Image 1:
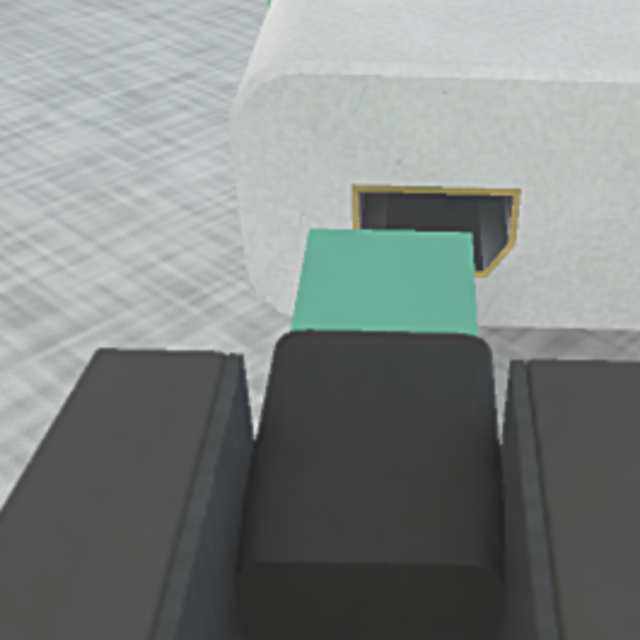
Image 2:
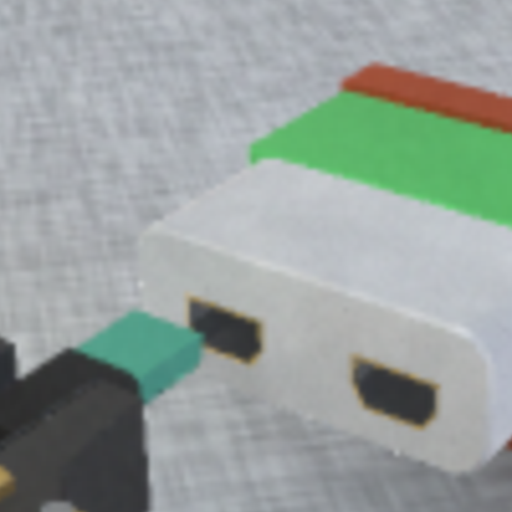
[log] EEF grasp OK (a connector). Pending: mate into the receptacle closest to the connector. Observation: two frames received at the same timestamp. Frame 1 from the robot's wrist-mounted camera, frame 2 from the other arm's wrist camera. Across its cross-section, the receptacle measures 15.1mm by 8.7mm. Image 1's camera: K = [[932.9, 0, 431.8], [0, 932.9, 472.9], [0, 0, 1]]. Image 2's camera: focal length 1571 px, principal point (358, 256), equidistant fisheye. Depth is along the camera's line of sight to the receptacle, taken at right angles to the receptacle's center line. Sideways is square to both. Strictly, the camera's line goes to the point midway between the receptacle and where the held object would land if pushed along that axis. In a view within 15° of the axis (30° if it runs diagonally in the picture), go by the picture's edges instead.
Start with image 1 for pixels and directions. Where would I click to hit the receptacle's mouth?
(434, 233)
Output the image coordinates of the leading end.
(390, 268)
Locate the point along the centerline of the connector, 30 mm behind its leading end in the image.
(377, 500)
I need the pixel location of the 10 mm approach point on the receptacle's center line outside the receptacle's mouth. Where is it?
(435, 287)
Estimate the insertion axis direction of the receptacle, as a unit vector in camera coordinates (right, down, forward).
[0.00, -0.69, 0.72]
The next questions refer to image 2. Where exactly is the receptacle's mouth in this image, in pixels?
(224, 332)
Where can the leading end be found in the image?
(170, 340)
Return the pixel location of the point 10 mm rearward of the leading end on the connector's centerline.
(132, 367)
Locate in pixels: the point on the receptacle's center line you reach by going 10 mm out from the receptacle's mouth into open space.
(188, 357)
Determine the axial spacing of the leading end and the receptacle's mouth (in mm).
9.6 mm
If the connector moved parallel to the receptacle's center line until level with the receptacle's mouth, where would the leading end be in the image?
(205, 316)
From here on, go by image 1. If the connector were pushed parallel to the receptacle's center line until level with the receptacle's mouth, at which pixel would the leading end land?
(393, 216)
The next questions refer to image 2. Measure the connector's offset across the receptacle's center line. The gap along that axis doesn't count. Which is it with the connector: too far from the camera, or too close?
Too far from the camera, 1.8 mm.
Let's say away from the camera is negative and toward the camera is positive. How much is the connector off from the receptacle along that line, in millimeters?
-1.8 mm
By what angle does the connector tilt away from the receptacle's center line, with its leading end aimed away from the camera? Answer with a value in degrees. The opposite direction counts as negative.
0
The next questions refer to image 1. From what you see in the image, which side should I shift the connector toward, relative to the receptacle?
The right
